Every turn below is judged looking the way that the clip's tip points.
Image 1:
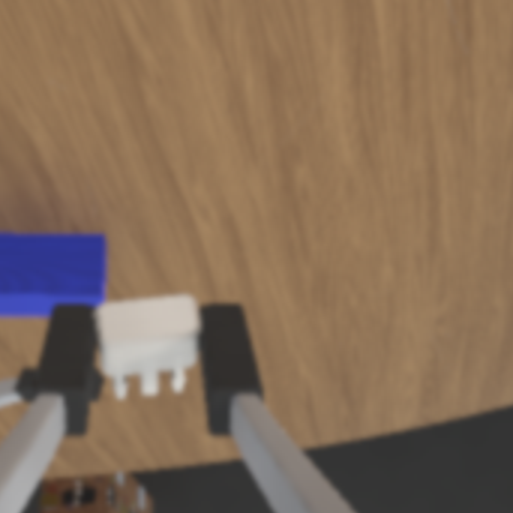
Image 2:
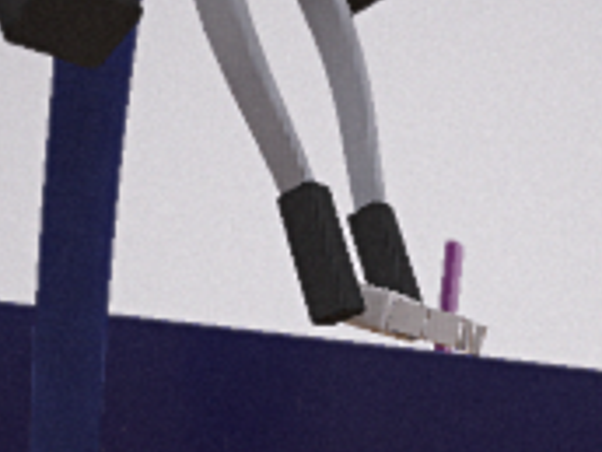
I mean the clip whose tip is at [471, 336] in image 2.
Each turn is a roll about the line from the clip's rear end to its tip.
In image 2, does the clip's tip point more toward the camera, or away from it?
Toward
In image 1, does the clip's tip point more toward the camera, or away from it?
Away
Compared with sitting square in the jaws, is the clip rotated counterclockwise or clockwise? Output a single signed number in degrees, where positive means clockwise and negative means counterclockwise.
-7
